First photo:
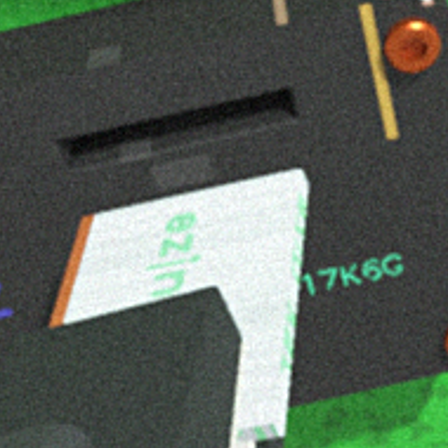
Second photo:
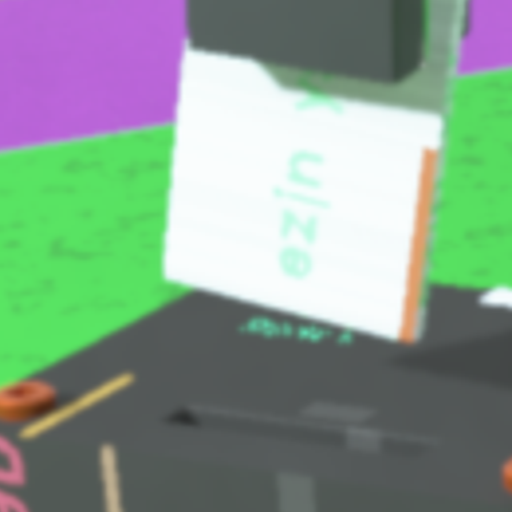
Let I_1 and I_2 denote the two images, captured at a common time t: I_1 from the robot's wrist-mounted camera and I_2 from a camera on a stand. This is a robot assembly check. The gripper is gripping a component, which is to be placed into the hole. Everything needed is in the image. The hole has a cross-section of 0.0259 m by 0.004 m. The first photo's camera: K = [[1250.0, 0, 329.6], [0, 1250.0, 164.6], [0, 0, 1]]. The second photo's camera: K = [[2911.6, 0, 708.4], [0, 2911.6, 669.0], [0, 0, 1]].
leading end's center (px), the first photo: (193, 200)
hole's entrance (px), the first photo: (177, 130)
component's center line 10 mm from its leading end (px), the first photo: (179, 267)
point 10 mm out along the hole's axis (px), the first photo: (177, 180)
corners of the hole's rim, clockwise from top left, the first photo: (56, 142), (290, 88), (298, 119), (68, 172)
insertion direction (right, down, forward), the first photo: [-0.10, -0.53, 0.84]
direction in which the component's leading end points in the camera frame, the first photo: [0.05, -0.63, 0.78]
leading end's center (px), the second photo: (291, 308)
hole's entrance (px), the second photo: (298, 430)
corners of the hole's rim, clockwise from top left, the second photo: (163, 420), (187, 406), (436, 440), (414, 456)
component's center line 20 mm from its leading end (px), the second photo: (316, 86)
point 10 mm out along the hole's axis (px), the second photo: (289, 323)
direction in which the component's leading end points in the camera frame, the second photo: [-0.16, 0.90, 0.41]
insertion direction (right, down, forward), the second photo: [0.02, 0.91, 0.42]
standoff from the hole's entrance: 11 mm
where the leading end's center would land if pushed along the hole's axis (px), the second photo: (301, 420)
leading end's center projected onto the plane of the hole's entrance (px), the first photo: (193, 146)

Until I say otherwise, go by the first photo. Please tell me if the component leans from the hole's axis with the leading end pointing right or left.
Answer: right

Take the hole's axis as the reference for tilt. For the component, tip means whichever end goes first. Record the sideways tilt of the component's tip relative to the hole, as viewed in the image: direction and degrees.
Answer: Right, 8°

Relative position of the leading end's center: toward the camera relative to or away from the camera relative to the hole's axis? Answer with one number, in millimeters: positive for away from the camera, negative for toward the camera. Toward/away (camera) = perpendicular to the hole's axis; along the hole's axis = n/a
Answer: 2

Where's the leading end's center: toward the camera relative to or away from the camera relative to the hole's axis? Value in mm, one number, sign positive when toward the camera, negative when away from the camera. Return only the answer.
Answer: -2

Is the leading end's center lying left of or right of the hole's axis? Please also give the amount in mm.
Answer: right, 2 mm

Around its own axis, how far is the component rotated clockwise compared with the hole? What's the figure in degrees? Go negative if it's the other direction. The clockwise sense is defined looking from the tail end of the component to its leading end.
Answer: -6

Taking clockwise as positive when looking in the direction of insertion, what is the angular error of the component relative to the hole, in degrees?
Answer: -6°

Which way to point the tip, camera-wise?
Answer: Away from the camera.

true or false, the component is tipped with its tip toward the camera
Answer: true
